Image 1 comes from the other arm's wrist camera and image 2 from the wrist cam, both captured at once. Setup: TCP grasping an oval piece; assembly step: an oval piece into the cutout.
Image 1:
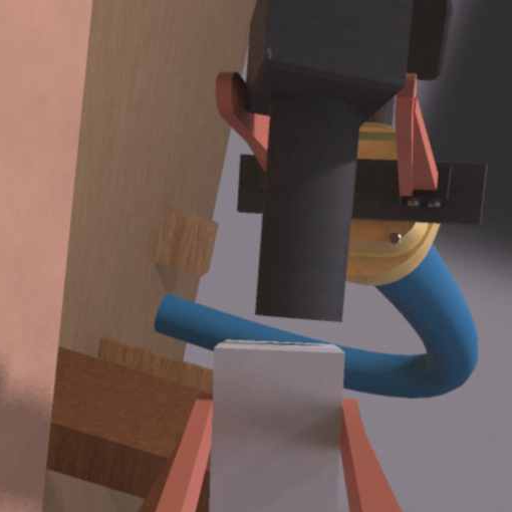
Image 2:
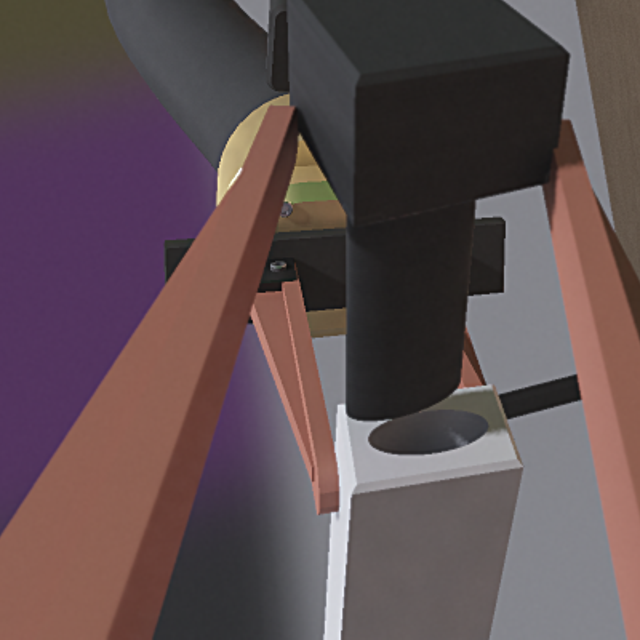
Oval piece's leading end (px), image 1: x=299, y=318
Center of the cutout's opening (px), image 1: x=280, y=343
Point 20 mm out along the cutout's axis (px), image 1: x=283, y=259
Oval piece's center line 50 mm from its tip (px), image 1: x=317, y=95
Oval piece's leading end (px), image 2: x=404, y=394
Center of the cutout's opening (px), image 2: x=429, y=431
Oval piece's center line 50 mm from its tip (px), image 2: x=416, y=143
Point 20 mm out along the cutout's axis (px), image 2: x=440, y=345
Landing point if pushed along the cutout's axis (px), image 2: x=402, y=420
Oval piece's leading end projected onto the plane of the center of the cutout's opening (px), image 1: x=298, y=345
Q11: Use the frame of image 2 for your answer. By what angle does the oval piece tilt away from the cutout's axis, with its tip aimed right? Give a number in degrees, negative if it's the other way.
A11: 2
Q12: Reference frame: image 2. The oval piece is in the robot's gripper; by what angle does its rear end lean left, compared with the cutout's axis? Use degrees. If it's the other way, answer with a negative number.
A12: 2
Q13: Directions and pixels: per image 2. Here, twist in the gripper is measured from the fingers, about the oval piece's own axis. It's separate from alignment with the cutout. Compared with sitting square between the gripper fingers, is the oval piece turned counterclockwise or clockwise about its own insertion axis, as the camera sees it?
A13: Counterclockwise
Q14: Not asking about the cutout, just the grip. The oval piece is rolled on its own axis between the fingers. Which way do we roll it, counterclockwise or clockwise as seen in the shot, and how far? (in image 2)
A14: Clockwise, 24°
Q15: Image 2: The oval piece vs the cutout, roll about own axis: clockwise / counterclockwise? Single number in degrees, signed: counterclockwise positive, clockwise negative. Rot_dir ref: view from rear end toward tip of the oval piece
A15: 11
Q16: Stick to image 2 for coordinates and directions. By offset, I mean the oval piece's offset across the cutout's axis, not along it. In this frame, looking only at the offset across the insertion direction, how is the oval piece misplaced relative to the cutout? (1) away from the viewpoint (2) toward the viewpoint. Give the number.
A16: 1
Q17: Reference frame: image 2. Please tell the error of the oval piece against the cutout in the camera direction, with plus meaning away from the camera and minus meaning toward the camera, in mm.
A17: +1.8 mm
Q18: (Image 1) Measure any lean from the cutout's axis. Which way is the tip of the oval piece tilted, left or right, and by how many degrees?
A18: Left, 2 degrees
